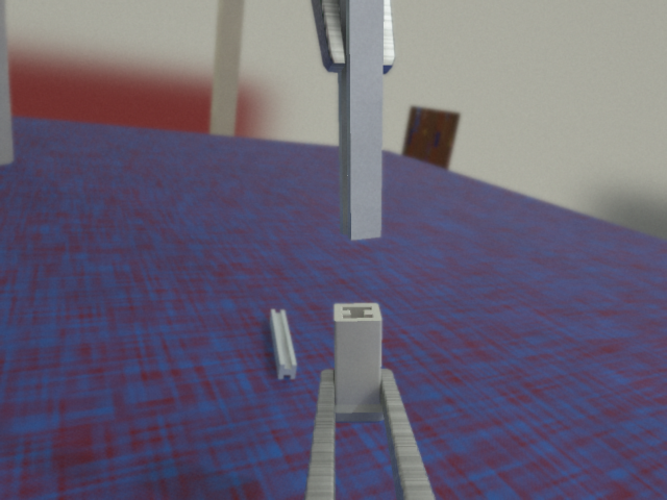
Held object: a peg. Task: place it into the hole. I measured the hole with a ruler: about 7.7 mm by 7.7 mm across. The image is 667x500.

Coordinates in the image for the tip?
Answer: x=360, y=234
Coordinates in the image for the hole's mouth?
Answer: x=357, y=311
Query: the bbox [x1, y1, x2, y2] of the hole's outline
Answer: [342, 306, 372, 317]
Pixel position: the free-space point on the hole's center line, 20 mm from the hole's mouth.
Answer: x=357, y=237
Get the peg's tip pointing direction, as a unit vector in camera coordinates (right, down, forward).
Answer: [0.02, 0.95, 0.30]
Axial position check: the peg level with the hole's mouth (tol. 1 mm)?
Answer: no
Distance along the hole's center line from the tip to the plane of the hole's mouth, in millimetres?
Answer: 22.6 mm
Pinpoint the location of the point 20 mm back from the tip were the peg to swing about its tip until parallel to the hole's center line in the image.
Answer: x=360, y=148
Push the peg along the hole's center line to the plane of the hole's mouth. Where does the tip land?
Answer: x=359, y=323
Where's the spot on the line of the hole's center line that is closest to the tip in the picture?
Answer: x=357, y=227
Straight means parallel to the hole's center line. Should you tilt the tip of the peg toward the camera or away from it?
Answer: toward
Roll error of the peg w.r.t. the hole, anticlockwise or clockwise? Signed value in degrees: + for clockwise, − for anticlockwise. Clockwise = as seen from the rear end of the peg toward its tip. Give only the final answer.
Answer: -19.1
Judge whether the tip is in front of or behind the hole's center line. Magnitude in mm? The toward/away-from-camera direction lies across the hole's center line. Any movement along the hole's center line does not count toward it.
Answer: 7.5 mm in front
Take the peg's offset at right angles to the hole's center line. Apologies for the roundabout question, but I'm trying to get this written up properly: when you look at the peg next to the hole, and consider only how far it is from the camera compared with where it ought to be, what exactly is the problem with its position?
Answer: It's too close to the camera
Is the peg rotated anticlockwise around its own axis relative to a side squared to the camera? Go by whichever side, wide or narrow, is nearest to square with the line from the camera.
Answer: yes
